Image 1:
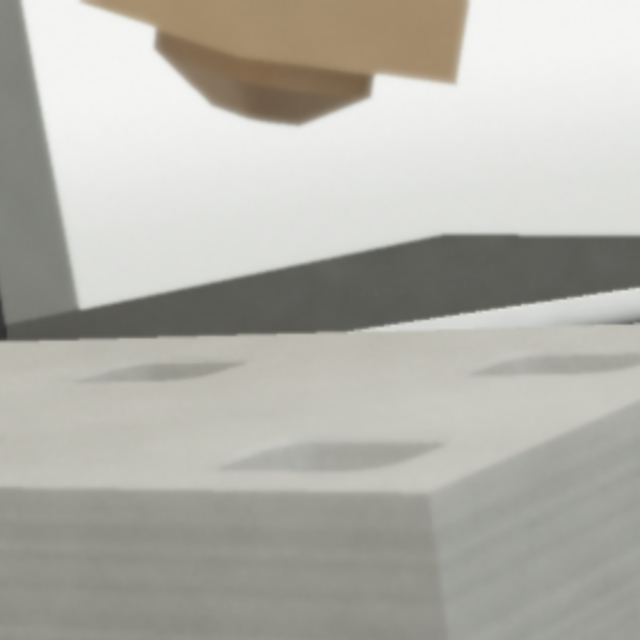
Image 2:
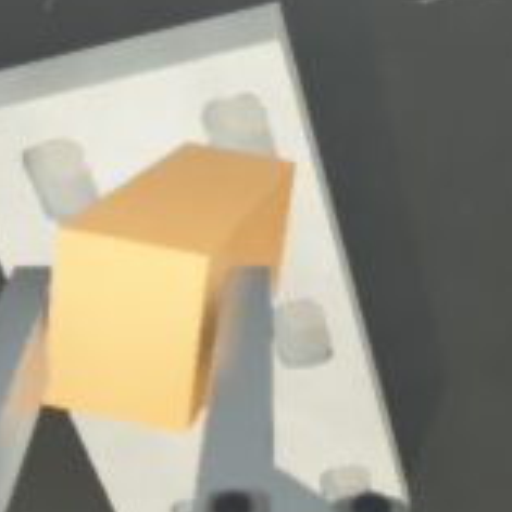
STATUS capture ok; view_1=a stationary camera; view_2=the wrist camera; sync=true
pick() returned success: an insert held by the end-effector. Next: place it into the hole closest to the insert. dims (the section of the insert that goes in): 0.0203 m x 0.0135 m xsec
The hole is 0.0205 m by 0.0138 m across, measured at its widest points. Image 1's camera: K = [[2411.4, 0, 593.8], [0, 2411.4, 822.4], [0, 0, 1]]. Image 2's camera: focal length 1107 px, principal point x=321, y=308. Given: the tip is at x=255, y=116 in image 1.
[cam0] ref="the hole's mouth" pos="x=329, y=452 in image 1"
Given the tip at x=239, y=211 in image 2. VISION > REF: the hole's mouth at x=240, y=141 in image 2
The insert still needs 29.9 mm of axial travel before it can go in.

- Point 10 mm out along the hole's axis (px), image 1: x=313, y=342
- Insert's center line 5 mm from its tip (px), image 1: x=263, y=58
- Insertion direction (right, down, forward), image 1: [0.11, 0.93, 0.34]
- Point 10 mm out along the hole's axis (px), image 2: x=239, y=159
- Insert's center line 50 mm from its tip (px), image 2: x=169, y=284
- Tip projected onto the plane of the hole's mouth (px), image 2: x=243, y=151
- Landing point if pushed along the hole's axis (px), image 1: x=307, y=452
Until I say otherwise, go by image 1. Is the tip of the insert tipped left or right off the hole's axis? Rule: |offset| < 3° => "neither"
Left
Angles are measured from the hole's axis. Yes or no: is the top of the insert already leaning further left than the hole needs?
no
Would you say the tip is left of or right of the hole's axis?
Left
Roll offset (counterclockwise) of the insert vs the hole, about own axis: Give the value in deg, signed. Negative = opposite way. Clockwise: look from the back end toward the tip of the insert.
-21
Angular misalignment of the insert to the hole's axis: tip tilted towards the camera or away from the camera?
Away
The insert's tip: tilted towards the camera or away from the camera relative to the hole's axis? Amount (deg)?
Away, 3°
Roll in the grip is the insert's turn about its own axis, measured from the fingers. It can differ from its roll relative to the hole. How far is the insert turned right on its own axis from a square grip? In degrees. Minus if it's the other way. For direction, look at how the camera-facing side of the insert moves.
-9
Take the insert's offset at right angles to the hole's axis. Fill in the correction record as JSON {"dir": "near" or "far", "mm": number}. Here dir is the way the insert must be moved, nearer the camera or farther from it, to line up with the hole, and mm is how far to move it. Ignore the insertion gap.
{"dir": "near", "mm": 1.6}
